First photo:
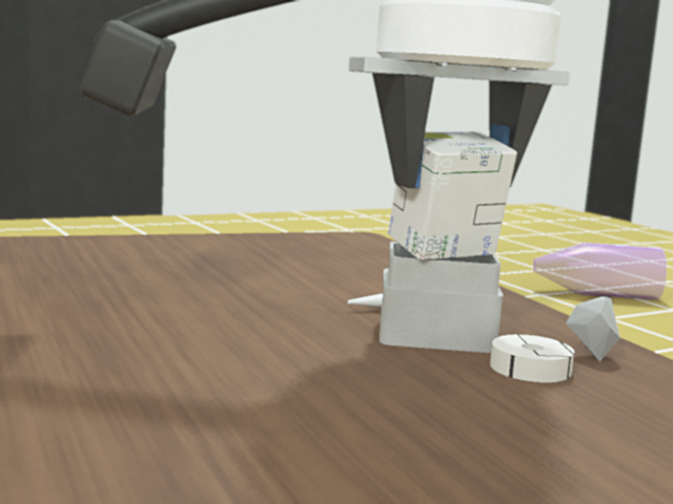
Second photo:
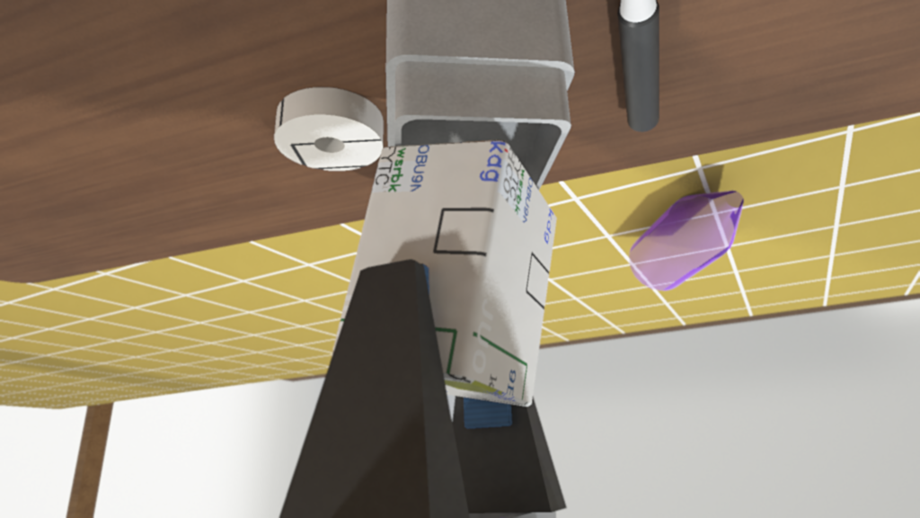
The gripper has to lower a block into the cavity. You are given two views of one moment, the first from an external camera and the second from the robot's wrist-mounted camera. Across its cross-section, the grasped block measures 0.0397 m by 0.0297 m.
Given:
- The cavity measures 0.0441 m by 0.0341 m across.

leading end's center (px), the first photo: (441, 244)
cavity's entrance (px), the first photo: (443, 252)
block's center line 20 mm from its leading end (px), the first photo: (449, 201)
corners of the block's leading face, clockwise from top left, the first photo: (388, 234), (460, 229), (495, 254), (420, 260)
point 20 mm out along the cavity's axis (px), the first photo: (447, 208)
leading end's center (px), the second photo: (475, 184)
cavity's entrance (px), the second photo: (472, 173)
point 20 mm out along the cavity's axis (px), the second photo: (475, 251)
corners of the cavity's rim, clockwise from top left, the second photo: (401, 118), (566, 123), (523, 212), (400, 210)
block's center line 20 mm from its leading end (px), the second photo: (460, 264)
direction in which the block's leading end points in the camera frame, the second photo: [0.17, -0.94, 0.30]
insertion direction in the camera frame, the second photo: [-0.03, -0.93, 0.36]
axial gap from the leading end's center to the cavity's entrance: 3.7 mm
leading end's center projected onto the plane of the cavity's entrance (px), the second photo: (475, 170)
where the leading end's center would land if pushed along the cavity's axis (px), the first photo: (440, 252)
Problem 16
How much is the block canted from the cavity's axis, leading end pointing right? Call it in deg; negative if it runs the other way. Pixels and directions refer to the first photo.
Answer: -5.0
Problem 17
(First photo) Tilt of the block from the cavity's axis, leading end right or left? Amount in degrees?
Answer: left, 5.0°
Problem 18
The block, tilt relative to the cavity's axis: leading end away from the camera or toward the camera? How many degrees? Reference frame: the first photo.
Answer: away, 11.1°
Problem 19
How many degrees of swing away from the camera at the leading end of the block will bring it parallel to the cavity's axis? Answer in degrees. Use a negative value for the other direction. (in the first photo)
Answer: -11.1
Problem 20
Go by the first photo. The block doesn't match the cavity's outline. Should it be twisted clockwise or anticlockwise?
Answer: clockwise
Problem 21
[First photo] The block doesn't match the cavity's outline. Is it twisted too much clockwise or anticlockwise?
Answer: anticlockwise
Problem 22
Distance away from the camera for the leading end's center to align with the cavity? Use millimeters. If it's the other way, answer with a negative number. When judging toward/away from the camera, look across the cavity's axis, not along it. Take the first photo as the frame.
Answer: -0.5
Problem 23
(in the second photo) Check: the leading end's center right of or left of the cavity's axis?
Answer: right
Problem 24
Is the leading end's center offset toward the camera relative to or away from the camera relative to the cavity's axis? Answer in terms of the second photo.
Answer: toward
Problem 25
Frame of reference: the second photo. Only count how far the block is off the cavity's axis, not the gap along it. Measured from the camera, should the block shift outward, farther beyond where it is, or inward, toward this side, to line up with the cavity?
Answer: Outward
